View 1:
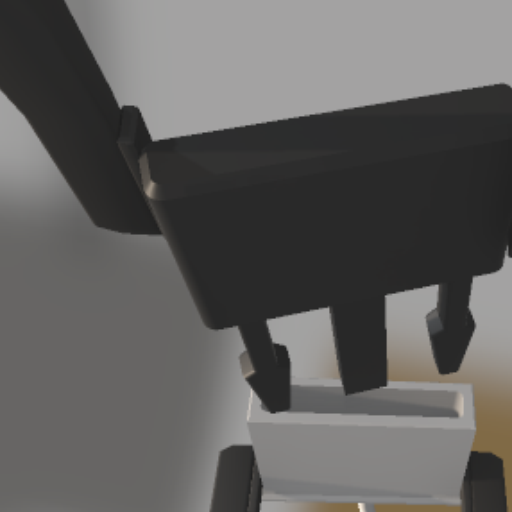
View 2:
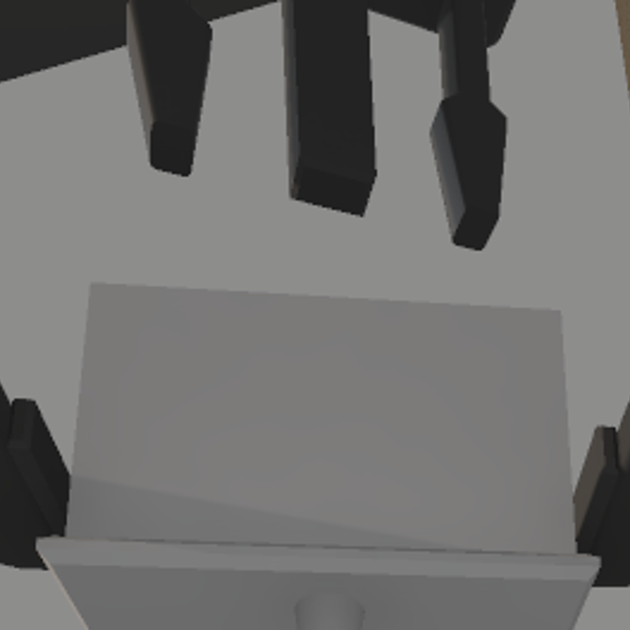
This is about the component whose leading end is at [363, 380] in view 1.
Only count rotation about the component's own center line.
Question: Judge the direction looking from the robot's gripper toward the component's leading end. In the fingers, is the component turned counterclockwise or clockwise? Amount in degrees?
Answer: Counterclockwise, 15°
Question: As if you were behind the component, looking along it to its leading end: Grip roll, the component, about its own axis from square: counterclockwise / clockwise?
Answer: Counterclockwise
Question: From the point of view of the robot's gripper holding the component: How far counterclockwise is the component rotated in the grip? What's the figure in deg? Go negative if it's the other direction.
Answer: 15
